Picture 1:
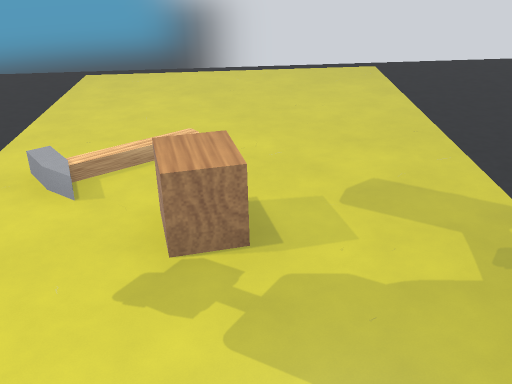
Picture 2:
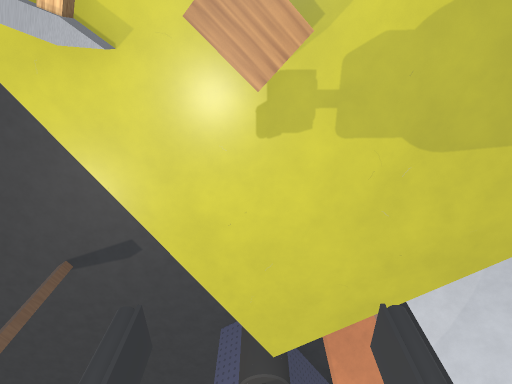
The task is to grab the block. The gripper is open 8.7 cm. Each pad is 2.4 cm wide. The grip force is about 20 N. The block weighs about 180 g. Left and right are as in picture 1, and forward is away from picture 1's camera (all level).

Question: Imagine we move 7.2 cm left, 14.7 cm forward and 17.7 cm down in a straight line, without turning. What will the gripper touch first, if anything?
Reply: Nothing
